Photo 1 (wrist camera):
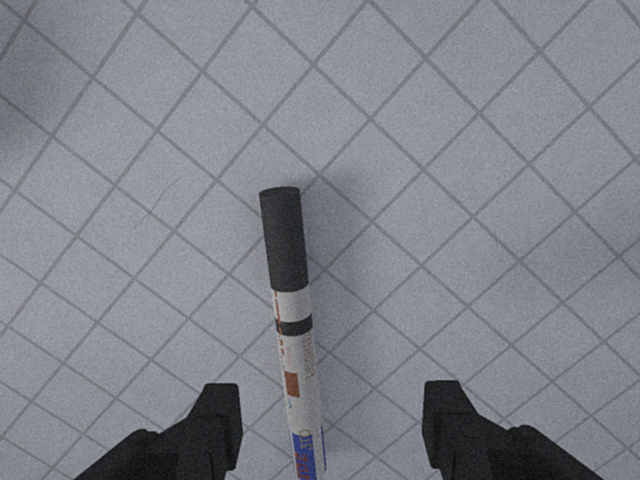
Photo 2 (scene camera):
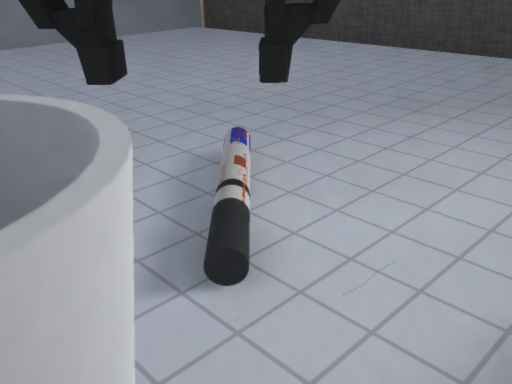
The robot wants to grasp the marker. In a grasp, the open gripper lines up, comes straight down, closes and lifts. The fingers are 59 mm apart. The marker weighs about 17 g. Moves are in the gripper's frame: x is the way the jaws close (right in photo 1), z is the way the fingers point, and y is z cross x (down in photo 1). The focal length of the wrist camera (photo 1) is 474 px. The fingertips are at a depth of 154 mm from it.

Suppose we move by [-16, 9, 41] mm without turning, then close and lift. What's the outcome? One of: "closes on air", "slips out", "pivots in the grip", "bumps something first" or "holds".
closes on air

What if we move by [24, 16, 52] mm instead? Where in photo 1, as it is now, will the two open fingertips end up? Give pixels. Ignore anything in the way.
[318, 358] and [453, 356]
